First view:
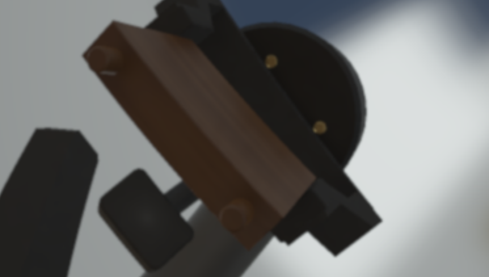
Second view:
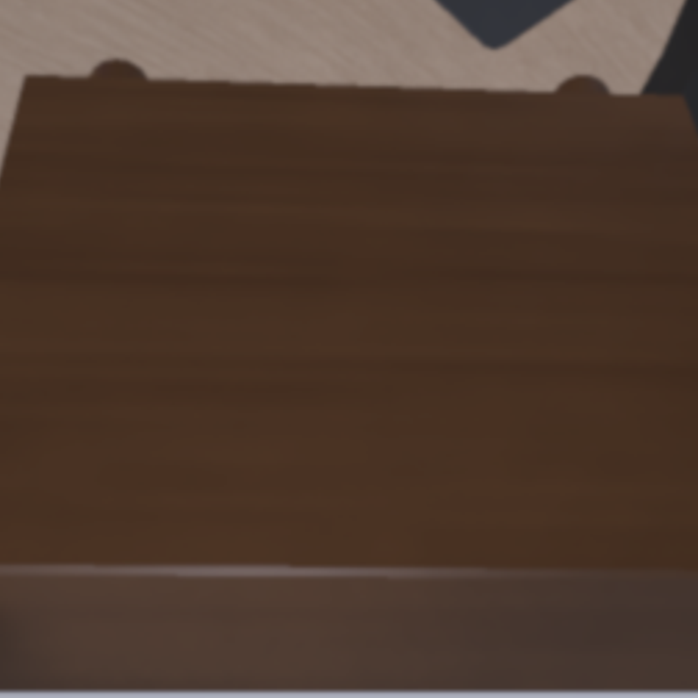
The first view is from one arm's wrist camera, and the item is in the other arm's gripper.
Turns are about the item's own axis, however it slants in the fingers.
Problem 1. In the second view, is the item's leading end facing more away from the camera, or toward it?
Away
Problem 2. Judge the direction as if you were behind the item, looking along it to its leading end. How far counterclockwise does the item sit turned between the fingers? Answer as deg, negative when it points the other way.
-6.5
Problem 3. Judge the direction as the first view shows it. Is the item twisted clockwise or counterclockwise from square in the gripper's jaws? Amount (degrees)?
Counterclockwise, 6.5°
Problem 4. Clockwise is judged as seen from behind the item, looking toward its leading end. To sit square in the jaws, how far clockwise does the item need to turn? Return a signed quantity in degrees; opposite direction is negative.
-6.5
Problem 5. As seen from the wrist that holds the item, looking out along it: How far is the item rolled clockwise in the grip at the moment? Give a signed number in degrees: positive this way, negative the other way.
+6.5
